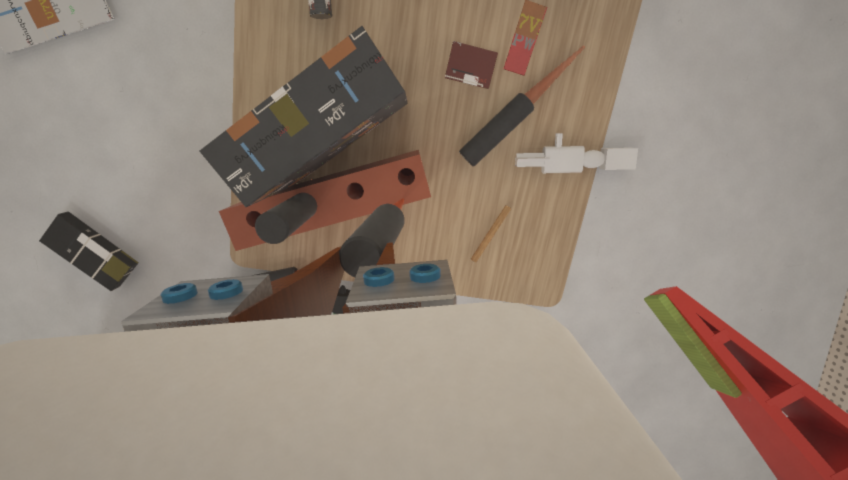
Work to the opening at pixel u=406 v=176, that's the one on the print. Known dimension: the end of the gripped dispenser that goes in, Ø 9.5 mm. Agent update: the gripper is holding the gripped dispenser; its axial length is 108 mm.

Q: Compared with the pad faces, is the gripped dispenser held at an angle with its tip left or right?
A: Right
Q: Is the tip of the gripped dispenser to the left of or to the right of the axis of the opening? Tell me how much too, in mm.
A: Left, 2.4 mm
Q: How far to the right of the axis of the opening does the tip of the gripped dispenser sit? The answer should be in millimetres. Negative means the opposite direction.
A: -2.4
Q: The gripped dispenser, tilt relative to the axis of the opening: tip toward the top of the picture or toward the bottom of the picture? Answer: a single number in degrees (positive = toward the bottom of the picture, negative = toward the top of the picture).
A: -0.9
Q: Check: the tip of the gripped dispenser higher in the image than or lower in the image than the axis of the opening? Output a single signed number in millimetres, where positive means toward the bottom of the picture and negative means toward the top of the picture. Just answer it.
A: +13.9
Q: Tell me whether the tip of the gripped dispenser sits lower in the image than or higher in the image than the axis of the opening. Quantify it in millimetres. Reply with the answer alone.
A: Lower, 13.9 mm
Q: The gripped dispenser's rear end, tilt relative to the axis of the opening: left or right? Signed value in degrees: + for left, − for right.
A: +6.3
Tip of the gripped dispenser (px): (402, 199)
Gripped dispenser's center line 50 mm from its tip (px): (388, 219)
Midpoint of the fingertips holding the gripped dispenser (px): (366, 253)
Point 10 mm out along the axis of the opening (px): (406, 178)
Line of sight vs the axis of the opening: 6.8°
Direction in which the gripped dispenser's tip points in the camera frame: [0.08, -0.29, 0.95]
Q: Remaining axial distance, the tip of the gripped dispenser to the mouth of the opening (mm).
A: Can't tell exactly from nearly end-on: about 0 to 11 mm. A side view would settle it.
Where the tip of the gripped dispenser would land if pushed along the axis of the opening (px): (402, 199)
